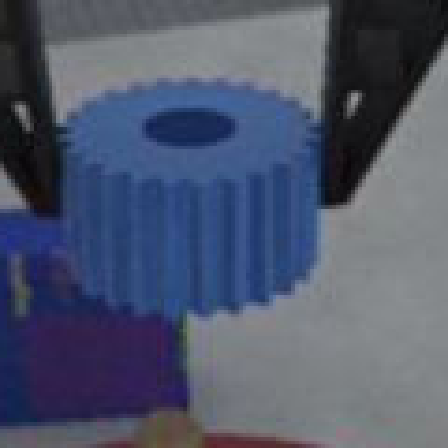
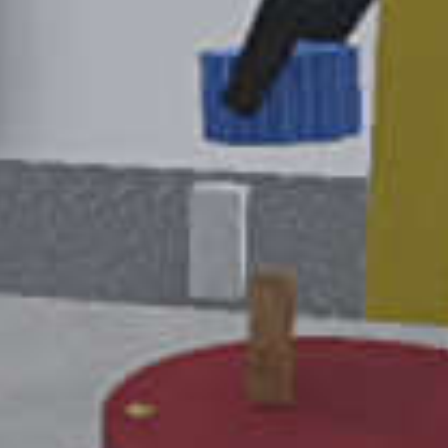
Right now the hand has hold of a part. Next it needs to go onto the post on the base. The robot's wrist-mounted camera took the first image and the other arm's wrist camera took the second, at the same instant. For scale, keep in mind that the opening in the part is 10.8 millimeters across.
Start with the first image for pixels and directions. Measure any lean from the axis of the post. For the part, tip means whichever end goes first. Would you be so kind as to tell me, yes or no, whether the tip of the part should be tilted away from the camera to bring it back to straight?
Yes

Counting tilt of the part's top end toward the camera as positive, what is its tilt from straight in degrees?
-4°

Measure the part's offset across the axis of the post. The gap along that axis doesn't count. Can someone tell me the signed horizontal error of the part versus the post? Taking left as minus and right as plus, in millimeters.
+3.8 mm

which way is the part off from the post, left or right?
right

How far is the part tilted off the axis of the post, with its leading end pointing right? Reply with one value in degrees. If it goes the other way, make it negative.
-1
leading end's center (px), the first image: (191, 253)
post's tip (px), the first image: (168, 425)
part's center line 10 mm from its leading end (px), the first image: (190, 176)
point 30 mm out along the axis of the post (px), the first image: (156, 219)
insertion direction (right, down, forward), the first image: [0.04, 0.86, 0.50]
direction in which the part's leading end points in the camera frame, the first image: [0.02, 0.90, 0.43]
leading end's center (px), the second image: (281, 135)
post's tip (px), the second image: (272, 269)
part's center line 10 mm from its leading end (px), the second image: (279, 82)
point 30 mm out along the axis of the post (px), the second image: (277, 111)
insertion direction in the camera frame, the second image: [0.00, 0.97, 0.24]
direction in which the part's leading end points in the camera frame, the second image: [0.06, 0.98, 0.19]
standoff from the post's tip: 2.49 cm
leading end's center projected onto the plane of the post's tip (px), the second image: (276, 264)
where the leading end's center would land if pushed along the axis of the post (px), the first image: (198, 422)
